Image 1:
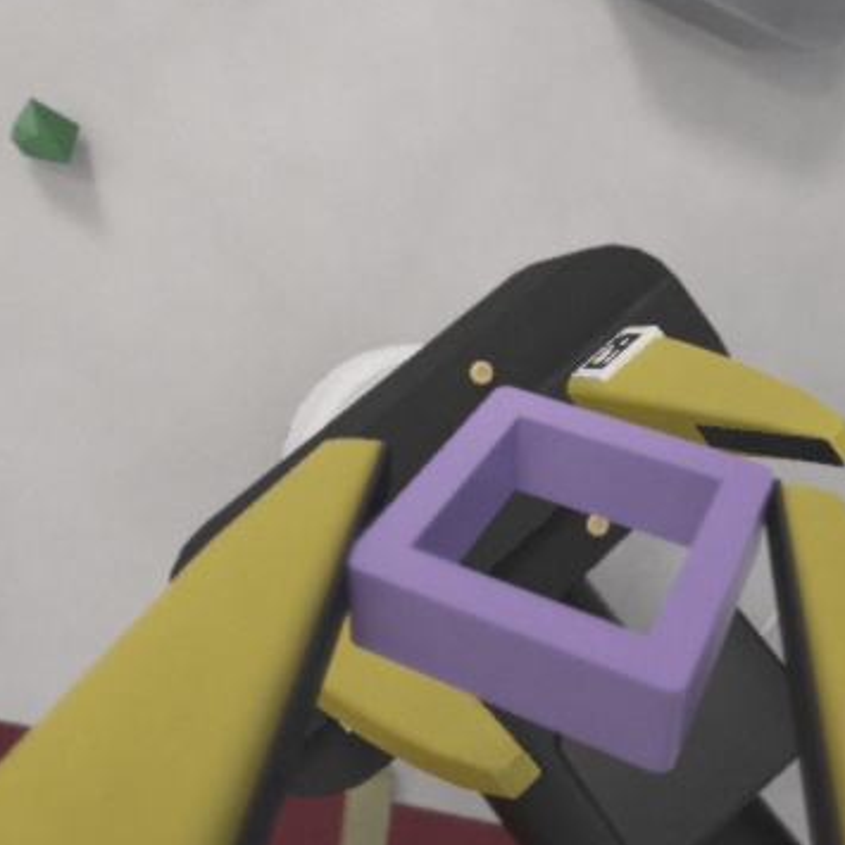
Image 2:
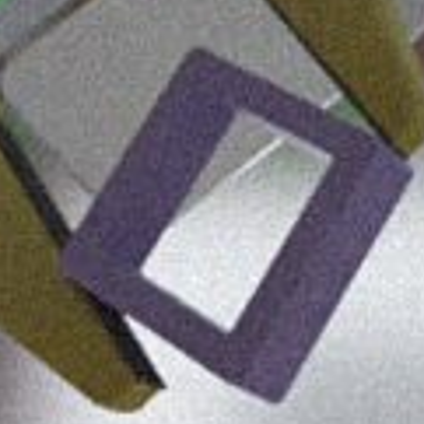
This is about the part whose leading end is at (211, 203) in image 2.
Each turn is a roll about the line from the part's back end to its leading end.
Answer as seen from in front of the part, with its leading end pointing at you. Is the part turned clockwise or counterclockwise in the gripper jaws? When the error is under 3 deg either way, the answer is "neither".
Counterclockwise
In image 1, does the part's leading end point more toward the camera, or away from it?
Away
